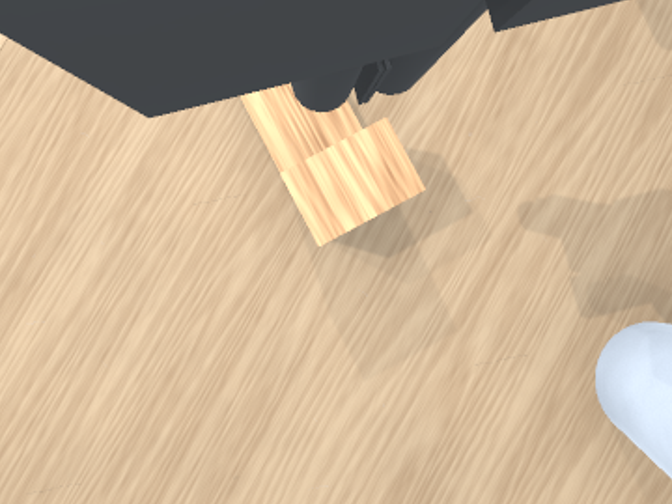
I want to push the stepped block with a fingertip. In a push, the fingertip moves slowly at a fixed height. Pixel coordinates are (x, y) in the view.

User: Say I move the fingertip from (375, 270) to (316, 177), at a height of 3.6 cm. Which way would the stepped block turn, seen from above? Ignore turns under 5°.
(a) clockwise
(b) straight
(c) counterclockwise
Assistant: a
